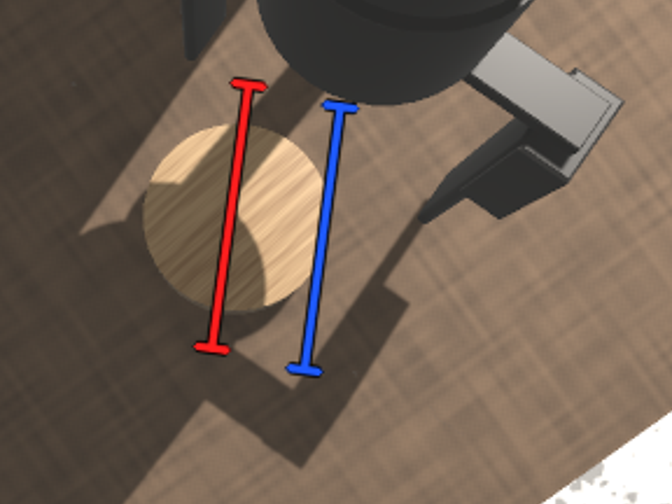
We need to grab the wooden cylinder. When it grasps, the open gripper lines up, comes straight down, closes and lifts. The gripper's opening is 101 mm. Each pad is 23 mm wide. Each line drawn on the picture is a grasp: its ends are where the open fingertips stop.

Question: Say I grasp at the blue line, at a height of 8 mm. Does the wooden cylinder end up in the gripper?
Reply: No.
